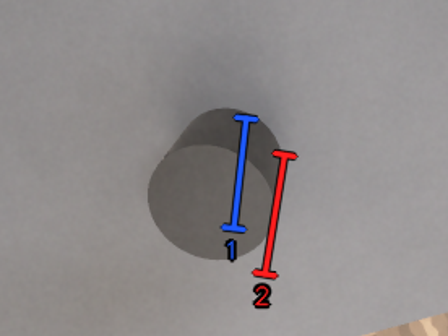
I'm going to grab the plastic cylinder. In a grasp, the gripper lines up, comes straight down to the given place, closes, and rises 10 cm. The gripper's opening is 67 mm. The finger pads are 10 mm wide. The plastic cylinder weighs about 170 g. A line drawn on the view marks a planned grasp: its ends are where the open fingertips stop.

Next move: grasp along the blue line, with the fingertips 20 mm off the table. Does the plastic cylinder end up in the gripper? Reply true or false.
true
